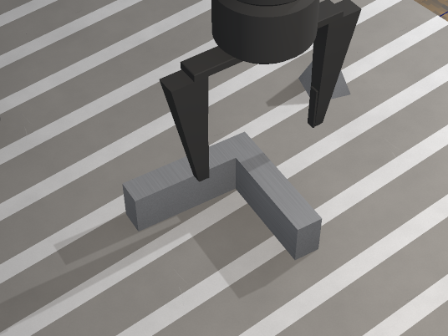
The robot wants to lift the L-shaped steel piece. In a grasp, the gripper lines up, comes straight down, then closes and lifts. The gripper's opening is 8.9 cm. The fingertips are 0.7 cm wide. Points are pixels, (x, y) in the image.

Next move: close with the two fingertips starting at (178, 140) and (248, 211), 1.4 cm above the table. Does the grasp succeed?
Yes.
